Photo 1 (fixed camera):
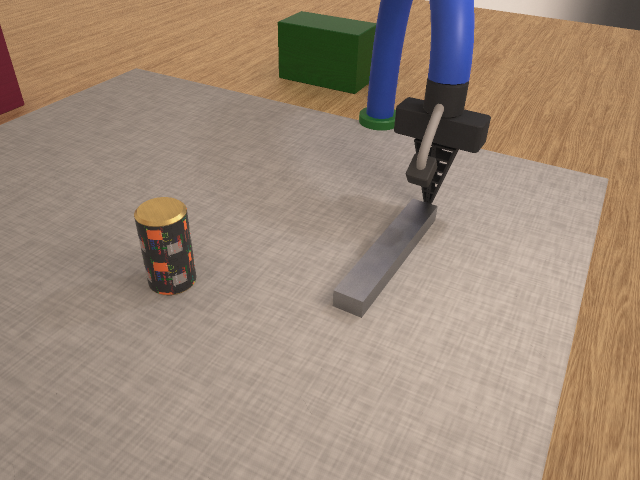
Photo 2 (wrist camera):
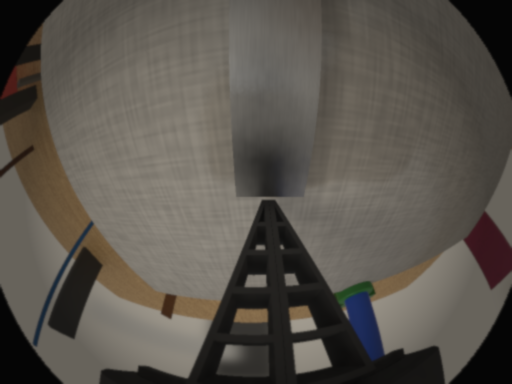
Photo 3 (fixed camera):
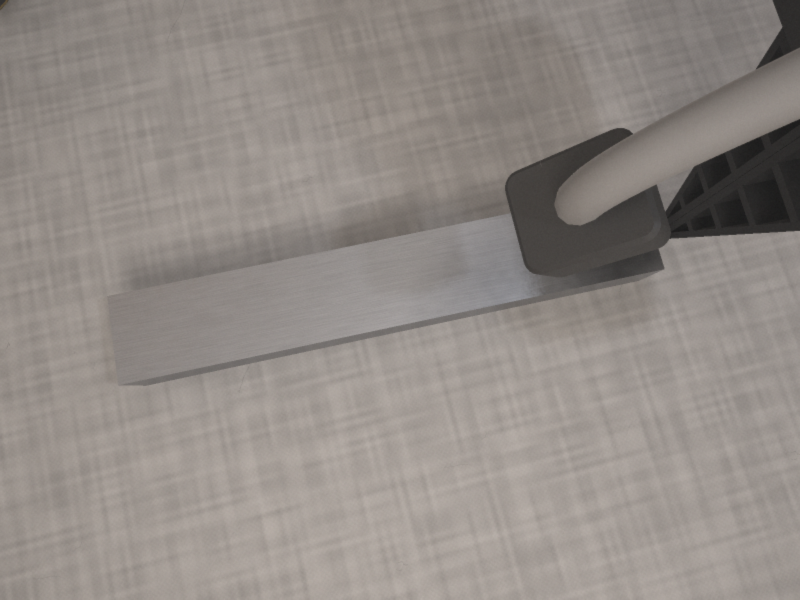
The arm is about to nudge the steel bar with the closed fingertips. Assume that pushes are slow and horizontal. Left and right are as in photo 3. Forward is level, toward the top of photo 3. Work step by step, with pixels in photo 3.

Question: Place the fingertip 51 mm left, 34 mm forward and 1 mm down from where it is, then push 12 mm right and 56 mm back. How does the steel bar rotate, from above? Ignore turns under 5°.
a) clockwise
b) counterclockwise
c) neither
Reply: Center of mass: (388, 288)
Path: (573, 167) to (602, 268)
Looking along the push, its line passes 111 mm left of the center of mass.
Pushing on the left turns it clockwise.
Answer: a
